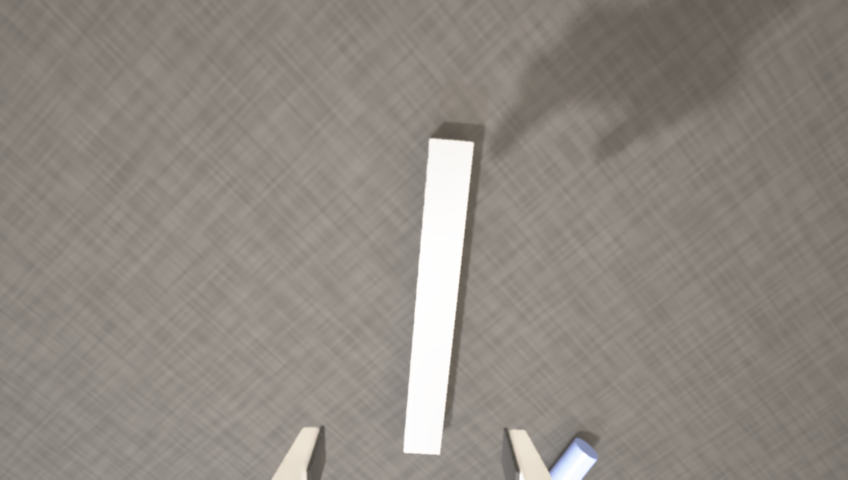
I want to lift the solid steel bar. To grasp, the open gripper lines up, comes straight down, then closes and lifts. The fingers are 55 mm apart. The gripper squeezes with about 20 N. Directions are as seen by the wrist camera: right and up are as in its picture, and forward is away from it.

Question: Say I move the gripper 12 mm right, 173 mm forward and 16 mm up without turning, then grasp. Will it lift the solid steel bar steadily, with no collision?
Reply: Yes
